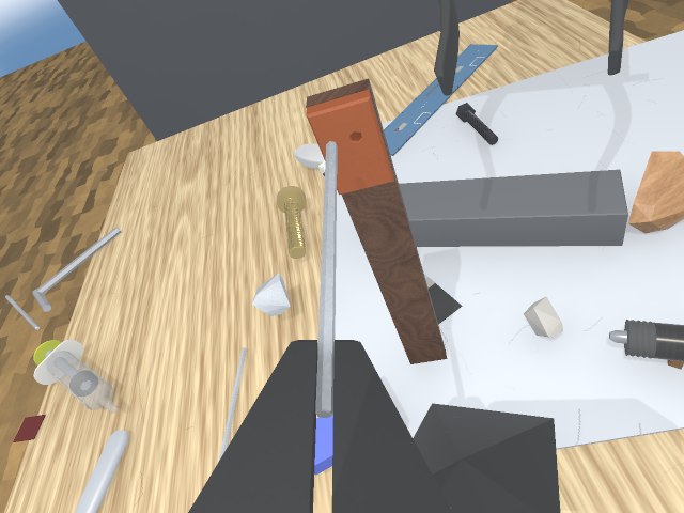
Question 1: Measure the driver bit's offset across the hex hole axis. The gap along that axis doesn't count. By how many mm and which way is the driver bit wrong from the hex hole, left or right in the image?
7 mm left
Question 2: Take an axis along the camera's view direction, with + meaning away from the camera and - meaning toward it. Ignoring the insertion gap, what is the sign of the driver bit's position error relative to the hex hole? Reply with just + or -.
-
